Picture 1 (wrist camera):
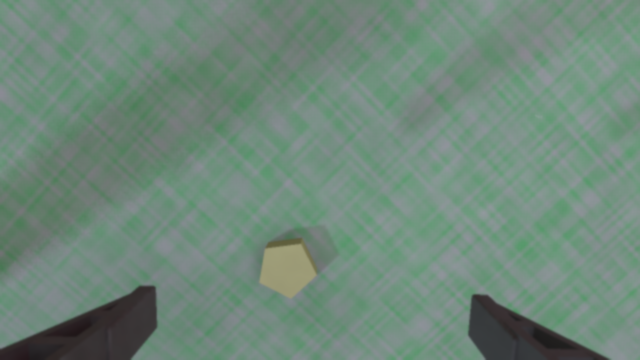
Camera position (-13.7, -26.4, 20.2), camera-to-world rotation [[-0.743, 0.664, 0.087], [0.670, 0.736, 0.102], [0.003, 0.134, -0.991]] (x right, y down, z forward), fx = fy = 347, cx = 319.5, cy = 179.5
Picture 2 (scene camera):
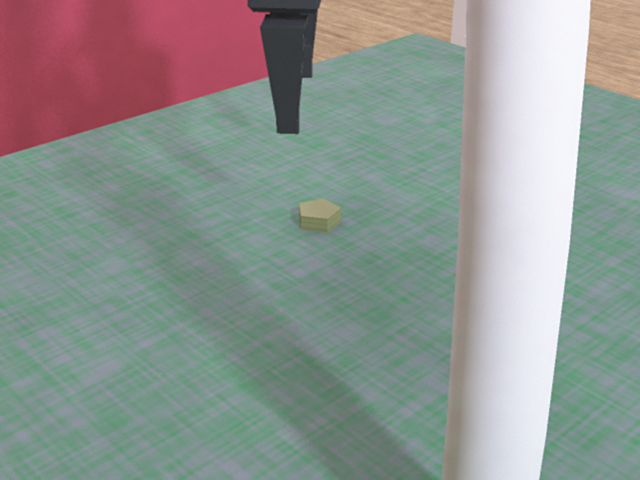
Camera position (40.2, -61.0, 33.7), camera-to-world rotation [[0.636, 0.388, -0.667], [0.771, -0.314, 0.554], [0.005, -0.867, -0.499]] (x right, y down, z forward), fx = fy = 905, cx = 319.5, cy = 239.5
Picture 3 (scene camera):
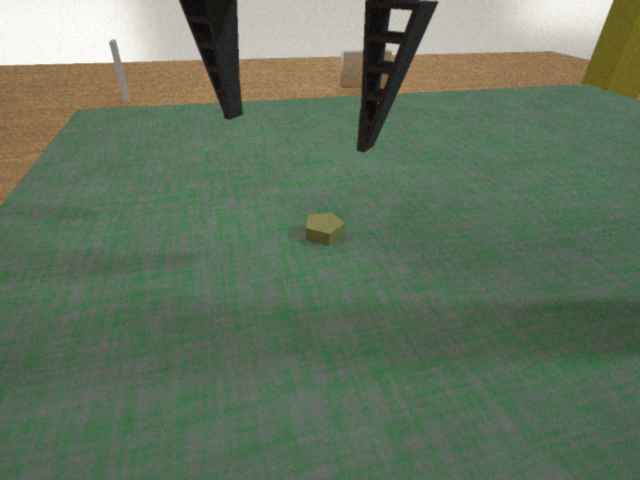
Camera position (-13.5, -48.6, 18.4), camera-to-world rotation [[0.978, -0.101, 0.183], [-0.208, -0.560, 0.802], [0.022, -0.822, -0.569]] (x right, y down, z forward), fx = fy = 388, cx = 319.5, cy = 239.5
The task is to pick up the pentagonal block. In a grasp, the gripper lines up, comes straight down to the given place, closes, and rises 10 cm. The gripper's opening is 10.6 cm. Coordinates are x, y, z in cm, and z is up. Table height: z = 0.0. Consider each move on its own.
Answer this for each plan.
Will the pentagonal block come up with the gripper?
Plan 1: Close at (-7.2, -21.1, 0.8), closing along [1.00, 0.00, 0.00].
Yes.
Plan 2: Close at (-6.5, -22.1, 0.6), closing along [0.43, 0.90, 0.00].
Yes.
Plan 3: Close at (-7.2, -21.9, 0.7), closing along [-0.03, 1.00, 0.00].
Yes.
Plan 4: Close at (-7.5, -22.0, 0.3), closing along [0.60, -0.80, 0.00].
Yes.
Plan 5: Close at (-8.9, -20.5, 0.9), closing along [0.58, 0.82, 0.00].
No.
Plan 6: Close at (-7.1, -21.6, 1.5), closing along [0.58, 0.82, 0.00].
No.
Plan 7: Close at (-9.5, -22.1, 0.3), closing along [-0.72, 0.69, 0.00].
No.
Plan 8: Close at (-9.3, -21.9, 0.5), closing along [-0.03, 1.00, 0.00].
No.
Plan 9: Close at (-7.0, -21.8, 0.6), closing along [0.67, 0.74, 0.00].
Yes.
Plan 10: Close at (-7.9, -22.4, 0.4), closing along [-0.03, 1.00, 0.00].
Yes.
